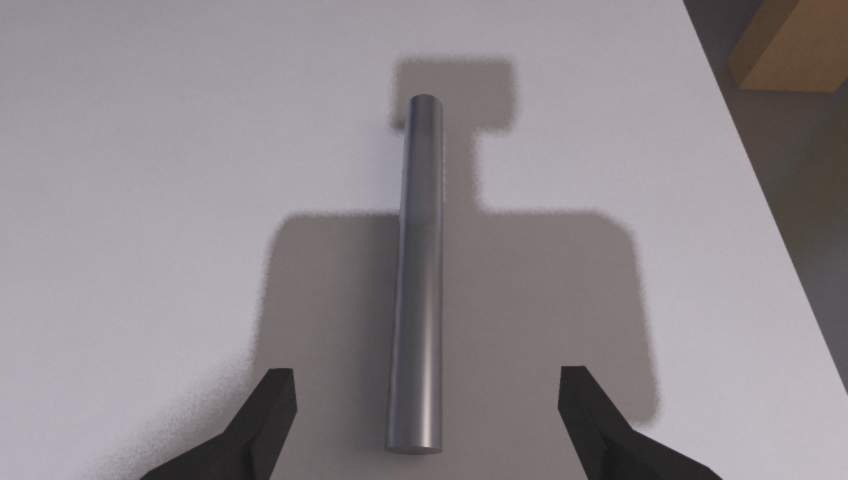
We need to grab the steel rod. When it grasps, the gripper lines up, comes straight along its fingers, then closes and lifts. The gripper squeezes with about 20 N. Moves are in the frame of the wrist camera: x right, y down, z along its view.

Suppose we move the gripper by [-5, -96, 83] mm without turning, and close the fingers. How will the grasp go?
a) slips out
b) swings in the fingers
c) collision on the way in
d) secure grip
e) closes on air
e

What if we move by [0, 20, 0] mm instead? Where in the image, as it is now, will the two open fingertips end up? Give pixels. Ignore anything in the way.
[295, 470] and [559, 469]

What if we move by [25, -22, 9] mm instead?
[397, 296] and [641, 294]

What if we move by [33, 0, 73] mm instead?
[427, 330] and [587, 329]

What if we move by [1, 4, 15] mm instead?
[313, 385] and [545, 383]
